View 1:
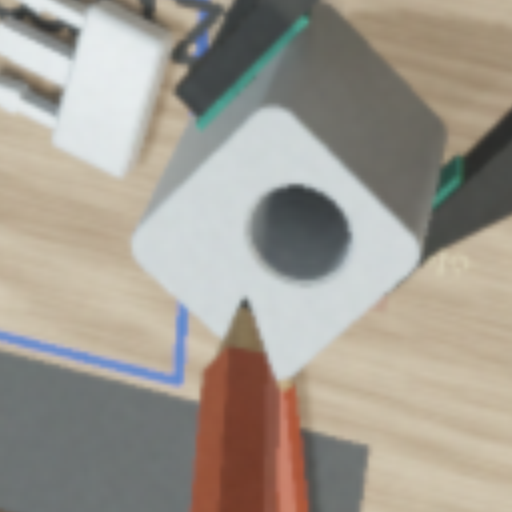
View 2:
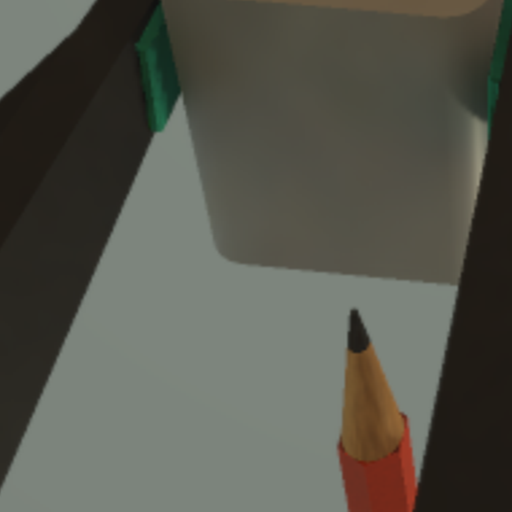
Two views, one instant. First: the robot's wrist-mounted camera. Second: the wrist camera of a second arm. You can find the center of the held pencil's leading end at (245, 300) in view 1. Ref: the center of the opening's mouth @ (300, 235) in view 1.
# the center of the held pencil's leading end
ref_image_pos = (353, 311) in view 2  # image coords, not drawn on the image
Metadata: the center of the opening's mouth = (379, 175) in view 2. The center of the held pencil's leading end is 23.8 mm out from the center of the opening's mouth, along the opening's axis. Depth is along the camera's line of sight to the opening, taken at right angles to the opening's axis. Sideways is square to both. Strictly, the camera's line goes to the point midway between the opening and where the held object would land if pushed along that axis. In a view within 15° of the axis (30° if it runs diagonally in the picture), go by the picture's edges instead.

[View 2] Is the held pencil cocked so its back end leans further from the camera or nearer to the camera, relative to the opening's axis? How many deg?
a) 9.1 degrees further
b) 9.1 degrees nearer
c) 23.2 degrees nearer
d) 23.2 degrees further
b
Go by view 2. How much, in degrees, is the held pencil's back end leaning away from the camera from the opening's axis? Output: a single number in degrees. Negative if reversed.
-9.1
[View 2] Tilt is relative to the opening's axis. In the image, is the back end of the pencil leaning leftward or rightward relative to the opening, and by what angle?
Rightward, 1.6°
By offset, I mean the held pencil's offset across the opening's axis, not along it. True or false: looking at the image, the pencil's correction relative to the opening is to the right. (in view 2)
True
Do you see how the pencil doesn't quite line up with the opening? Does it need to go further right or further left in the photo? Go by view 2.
It needs to go further right.
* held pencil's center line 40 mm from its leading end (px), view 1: (236, 473)
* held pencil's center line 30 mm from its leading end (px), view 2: (381, 487)
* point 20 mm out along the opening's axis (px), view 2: (389, 290)
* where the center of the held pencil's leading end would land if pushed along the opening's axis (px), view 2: (337, 175)
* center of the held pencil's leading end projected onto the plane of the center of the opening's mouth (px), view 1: (278, 209)
